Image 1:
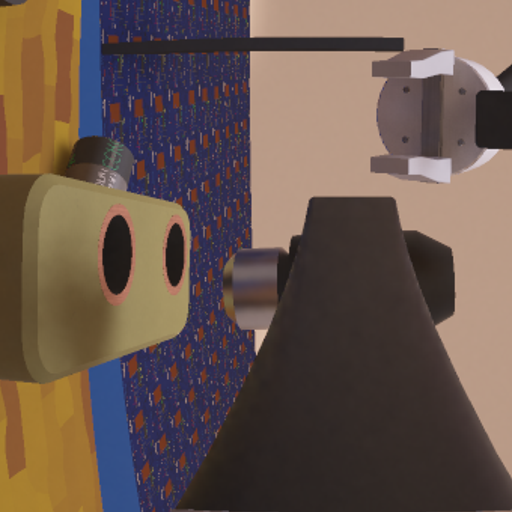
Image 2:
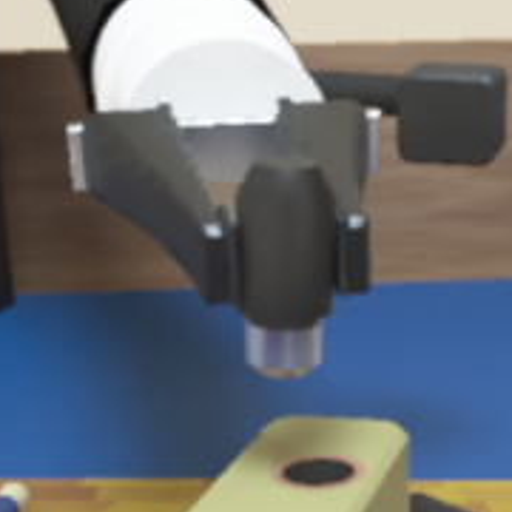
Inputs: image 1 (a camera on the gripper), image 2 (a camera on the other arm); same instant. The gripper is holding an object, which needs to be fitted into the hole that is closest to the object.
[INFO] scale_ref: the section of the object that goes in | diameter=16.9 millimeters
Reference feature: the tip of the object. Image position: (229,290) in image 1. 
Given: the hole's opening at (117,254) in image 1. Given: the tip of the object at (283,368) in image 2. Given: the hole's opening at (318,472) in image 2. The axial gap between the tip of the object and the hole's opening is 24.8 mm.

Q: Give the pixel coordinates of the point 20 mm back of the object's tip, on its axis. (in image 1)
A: (324,286)
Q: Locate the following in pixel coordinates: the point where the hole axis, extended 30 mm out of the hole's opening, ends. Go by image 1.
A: (253,258)
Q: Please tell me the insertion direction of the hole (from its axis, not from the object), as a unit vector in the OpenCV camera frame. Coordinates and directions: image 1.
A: [-1.00, -0.03, 0.06]
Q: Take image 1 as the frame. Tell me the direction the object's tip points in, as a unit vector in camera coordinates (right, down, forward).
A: [-1.00, 0.04, 0.05]
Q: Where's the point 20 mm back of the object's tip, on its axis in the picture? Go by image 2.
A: (284,282)
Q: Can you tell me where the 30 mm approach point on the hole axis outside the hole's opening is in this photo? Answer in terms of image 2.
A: (312,346)
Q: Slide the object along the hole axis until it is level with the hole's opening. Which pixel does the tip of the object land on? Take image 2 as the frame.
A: (289,471)
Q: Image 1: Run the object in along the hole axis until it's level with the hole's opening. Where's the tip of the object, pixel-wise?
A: (119,285)
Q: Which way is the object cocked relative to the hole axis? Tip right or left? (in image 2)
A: Left
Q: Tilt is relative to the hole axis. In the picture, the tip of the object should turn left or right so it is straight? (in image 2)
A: right
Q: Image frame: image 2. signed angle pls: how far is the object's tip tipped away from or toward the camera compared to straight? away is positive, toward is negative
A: +2°
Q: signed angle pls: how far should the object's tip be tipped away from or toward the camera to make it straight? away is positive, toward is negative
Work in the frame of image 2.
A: -2°
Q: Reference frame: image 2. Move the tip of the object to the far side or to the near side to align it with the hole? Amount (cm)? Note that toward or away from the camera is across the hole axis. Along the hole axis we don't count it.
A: Near side, 0.10 cm
